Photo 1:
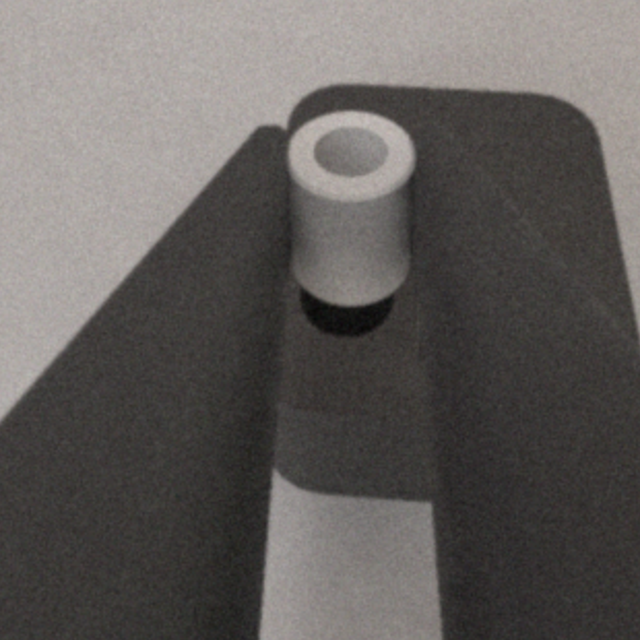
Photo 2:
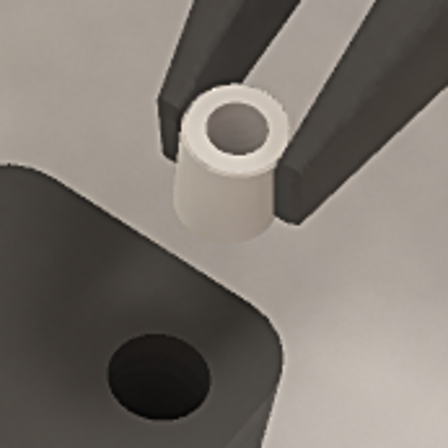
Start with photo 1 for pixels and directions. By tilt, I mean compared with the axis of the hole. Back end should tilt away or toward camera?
toward
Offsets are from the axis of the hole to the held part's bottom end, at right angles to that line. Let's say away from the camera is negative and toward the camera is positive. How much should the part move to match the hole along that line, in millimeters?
-11.5 mm
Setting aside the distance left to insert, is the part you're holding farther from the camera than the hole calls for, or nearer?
Nearer
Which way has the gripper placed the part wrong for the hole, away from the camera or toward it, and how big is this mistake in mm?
Toward the camera, 11.5 mm.
